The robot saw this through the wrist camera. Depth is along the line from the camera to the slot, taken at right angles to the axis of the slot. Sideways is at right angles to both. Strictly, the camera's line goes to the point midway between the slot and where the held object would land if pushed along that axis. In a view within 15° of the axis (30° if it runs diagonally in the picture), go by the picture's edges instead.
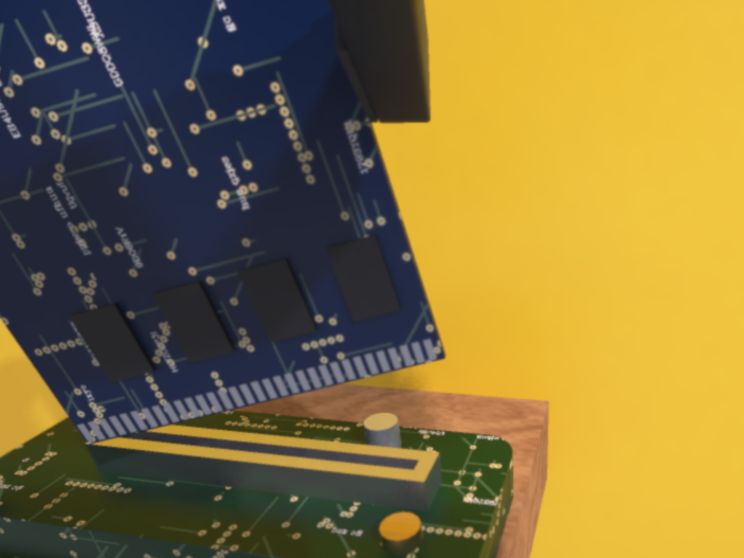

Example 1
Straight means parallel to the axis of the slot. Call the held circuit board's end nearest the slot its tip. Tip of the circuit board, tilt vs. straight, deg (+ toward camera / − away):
9°

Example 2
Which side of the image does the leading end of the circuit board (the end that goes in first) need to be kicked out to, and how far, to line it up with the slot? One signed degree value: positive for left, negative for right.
10°

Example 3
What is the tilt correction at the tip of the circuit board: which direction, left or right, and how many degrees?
Left, 10°

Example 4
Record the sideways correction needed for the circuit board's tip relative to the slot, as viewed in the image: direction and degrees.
Left, 10°

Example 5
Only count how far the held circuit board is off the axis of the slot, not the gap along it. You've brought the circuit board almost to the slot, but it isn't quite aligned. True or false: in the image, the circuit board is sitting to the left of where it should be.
False

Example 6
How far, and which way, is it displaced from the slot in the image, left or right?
3 mm right

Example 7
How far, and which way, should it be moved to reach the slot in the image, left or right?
3 mm left

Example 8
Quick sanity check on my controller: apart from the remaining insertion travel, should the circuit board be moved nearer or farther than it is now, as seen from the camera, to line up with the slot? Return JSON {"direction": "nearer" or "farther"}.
{"direction": "farther"}

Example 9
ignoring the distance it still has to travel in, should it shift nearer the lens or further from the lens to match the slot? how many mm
further from the lens, 12 mm

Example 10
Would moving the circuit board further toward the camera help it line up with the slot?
No
